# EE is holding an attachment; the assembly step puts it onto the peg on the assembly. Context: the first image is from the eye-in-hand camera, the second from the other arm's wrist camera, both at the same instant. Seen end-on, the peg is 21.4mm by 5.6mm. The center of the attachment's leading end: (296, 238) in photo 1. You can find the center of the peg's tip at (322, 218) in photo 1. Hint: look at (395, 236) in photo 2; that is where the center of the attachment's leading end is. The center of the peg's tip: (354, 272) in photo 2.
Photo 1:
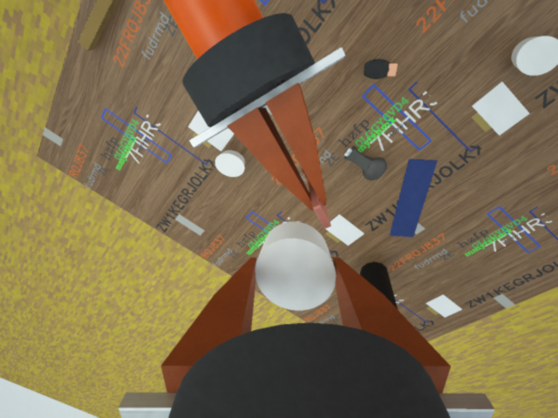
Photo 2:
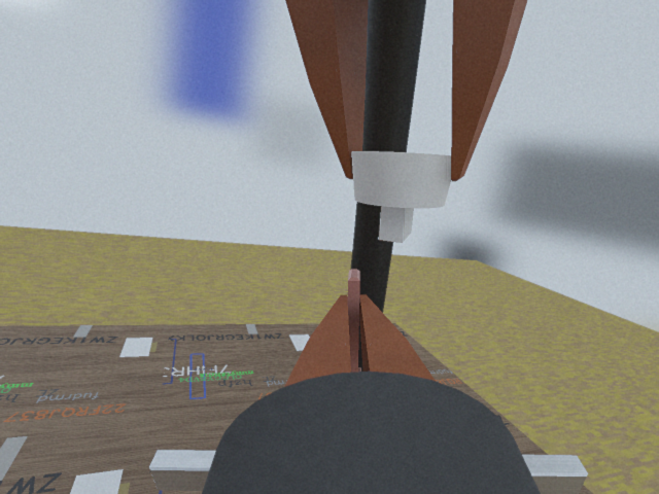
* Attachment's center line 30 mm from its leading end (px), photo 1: (295, 269)
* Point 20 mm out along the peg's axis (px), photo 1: (326, 236)
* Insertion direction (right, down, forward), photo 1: [-0.02, -0.55, 0.83]
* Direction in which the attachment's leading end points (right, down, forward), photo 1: [0.06, -0.51, 0.86]
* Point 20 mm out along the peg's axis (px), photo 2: (355, 232)
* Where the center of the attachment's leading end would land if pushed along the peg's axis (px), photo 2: (394, 277)
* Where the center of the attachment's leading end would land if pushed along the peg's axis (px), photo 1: (294, 221)

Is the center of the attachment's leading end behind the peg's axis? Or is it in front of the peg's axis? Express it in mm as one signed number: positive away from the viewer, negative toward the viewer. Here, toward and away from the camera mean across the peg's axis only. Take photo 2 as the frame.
-6.3

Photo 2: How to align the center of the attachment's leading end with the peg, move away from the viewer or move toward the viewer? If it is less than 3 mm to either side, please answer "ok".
Away

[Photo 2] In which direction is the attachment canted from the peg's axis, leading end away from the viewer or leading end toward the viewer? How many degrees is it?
Away, 4.5 degrees

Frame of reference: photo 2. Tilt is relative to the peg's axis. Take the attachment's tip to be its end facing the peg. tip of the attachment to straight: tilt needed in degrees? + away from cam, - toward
-4.5°

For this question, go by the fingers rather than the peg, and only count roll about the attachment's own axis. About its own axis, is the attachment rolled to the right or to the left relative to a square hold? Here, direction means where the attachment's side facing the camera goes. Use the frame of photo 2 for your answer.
Right

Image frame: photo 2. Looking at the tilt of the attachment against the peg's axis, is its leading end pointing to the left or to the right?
Left

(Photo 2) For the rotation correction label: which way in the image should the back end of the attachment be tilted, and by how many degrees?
Left, 2.9°

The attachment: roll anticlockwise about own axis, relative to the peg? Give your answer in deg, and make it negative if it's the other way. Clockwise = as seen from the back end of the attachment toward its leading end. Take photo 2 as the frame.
-16.0

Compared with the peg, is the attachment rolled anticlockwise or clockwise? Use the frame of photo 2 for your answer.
Clockwise

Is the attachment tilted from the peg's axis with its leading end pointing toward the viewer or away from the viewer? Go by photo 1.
Away
